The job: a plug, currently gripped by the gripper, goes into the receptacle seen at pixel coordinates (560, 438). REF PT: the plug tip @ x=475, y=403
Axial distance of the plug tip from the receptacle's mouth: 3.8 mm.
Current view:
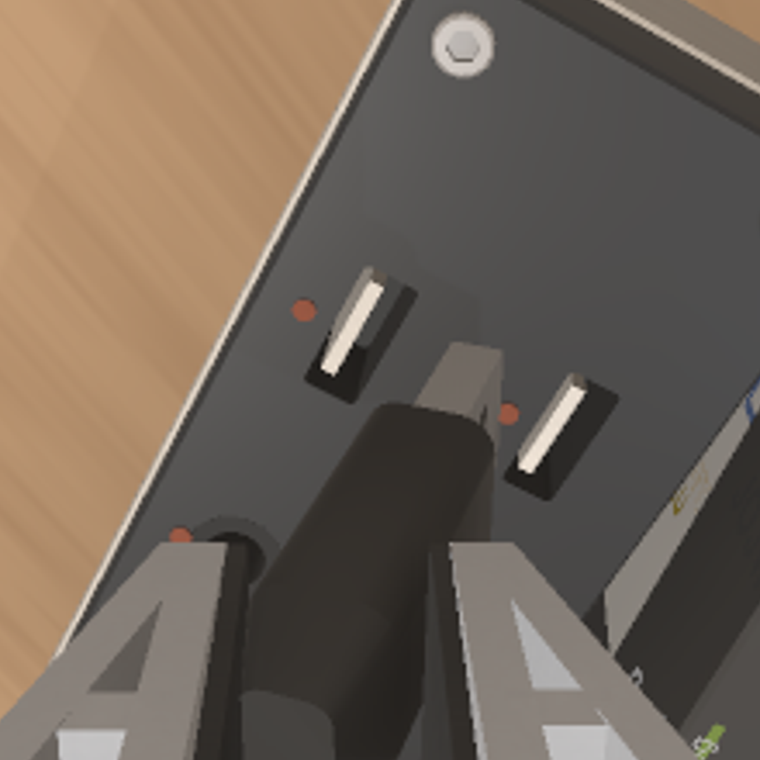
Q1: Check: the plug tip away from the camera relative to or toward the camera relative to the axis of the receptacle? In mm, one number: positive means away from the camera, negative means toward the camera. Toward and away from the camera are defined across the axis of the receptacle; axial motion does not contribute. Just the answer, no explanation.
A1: -5
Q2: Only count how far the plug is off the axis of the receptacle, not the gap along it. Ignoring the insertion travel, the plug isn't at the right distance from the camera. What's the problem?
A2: It's too close to the camera.
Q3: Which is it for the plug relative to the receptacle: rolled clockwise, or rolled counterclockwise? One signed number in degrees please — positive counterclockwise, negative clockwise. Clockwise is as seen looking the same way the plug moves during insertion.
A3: +26
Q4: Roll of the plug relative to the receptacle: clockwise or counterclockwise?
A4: Counterclockwise
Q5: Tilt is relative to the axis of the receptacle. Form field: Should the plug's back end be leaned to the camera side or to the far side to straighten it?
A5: The back end should be leaned 6° to the camera side.
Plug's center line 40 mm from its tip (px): x=288, y=748
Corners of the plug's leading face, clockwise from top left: x=452, y=339, x=504, y=348, x=498, y=465, x=448, y=455
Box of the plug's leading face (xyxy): [448, 339, 504, 465]
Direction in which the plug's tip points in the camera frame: [0.30, -0.50, 0.81]
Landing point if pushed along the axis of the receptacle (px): x=476, y=384
